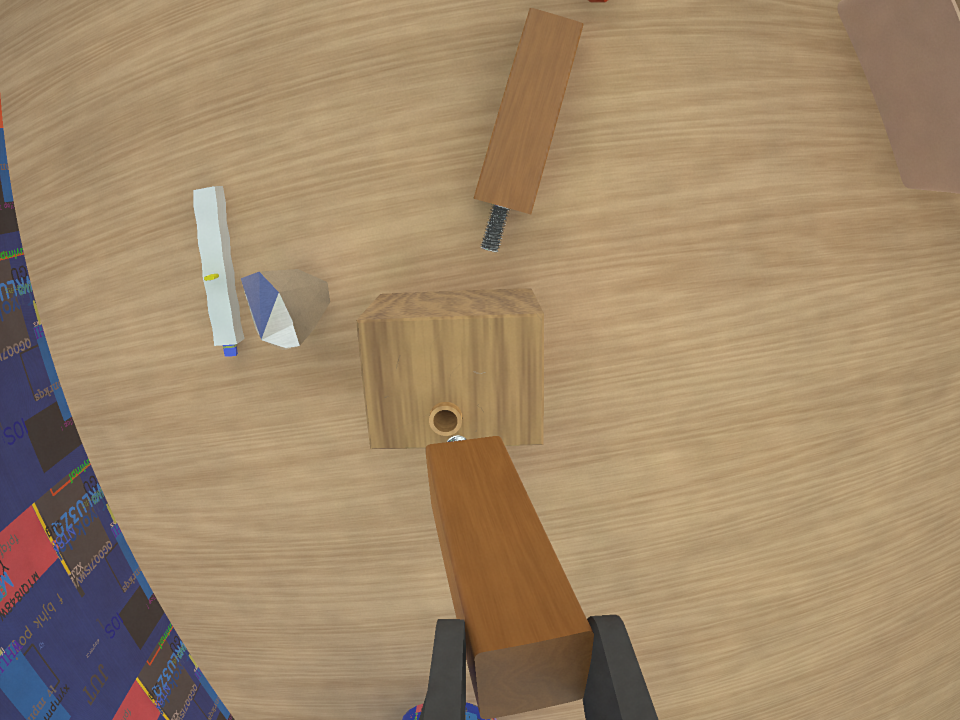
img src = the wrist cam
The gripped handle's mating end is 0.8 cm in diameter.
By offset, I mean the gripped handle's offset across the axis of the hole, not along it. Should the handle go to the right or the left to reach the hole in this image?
The left
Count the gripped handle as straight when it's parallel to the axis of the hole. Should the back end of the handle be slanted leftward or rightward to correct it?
It should be slanted leftward.
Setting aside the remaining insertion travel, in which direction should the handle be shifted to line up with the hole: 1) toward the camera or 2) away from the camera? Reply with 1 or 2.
1
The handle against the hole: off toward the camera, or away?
away
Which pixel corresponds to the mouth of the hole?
(445, 421)
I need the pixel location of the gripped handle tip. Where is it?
(457, 445)
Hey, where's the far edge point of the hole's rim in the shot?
(444, 432)
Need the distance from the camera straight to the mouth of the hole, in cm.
19.0 cm
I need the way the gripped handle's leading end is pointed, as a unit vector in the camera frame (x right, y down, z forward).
[-0.18, -0.31, 0.93]
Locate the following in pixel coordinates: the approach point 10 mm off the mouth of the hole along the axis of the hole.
(443, 433)
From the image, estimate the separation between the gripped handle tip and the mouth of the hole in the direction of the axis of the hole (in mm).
15
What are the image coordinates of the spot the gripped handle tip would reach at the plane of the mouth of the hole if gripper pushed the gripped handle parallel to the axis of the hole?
(458, 425)
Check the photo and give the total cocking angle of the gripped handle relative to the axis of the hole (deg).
10
